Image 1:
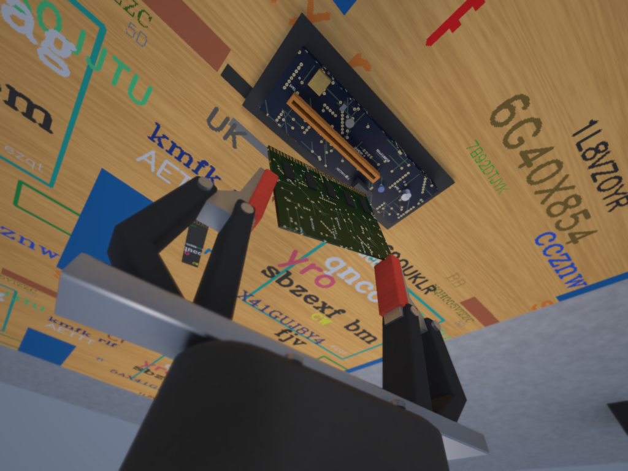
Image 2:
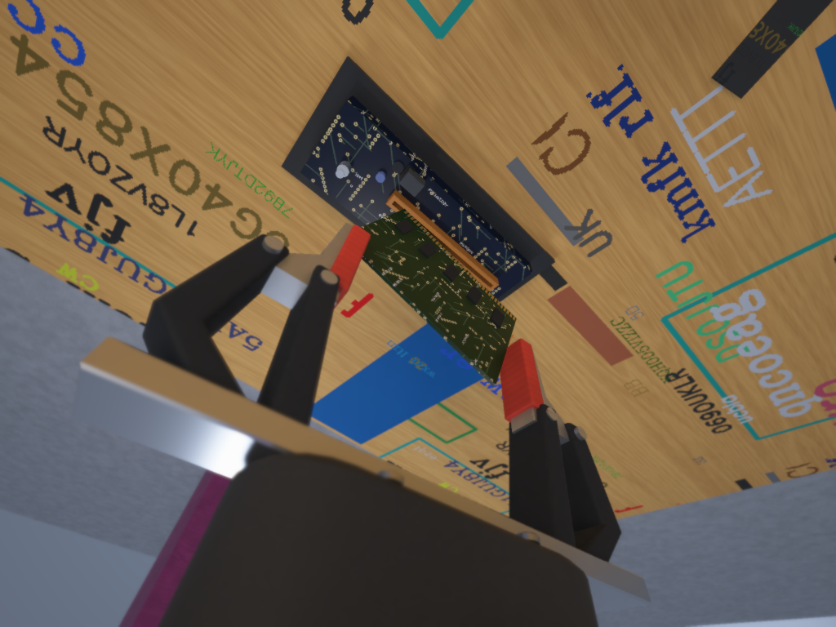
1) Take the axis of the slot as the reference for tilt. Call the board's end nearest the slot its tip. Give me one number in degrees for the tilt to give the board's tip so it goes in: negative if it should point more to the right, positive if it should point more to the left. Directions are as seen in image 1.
-17°

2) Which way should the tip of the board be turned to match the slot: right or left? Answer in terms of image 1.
Right

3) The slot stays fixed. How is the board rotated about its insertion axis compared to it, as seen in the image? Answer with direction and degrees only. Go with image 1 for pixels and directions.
counterclockwise 4 degrees

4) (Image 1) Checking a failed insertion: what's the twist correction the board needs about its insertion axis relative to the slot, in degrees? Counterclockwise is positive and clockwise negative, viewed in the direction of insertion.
-4°

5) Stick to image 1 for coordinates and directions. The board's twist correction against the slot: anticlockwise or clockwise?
The twist correction is clockwise.

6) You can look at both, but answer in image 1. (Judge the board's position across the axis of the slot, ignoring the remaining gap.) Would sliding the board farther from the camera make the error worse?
Yes

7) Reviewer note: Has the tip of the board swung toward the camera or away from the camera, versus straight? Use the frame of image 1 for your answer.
The tip has swung 12° toward the camera.

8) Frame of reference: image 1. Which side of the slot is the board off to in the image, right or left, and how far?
Left, 6.7 mm

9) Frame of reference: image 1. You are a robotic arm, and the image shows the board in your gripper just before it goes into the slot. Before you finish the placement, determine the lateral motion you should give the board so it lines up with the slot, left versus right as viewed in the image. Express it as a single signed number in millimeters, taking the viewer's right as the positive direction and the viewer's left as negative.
+6.7 mm
